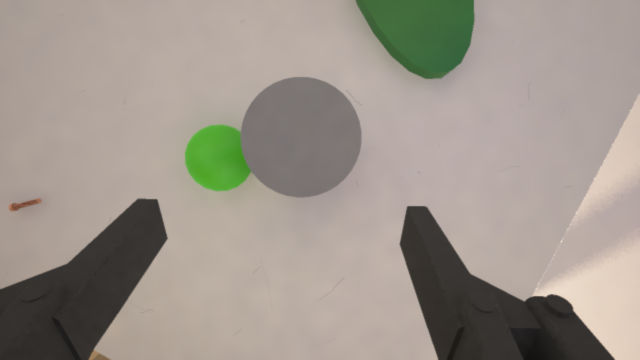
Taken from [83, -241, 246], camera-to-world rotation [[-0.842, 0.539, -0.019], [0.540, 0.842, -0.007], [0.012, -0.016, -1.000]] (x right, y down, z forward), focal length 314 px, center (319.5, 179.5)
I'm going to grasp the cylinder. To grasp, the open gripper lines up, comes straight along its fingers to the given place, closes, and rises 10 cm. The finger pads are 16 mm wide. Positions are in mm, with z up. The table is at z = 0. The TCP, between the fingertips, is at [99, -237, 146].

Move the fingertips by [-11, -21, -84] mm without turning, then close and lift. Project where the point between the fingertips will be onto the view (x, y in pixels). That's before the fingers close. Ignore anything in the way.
[295, 165]

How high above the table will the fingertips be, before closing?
62 mm

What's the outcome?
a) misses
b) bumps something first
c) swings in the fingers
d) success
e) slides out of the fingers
d
